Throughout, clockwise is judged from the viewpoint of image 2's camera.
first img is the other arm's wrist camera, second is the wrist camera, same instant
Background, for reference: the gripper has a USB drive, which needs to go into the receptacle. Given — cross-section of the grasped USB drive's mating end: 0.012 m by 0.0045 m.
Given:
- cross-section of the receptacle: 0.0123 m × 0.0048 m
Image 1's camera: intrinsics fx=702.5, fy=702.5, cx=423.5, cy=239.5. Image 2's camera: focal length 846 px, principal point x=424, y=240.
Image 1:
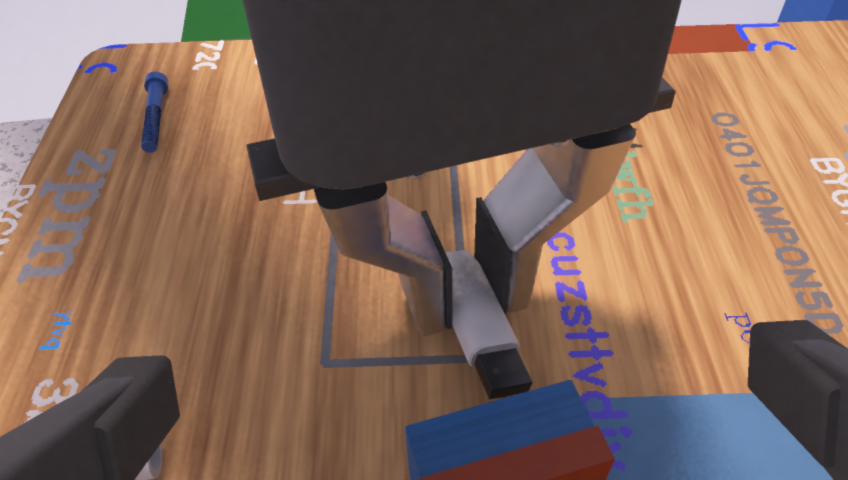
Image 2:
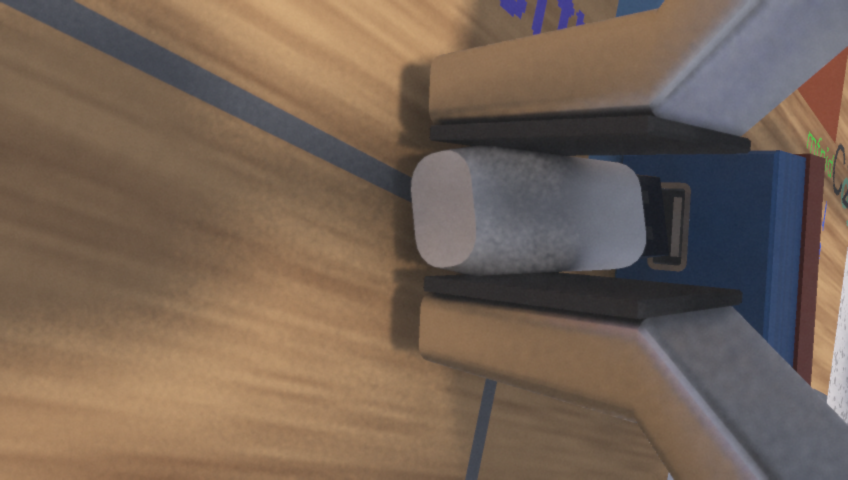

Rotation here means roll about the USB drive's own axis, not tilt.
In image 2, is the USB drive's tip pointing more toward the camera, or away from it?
Away
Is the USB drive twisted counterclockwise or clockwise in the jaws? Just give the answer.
Counterclockwise
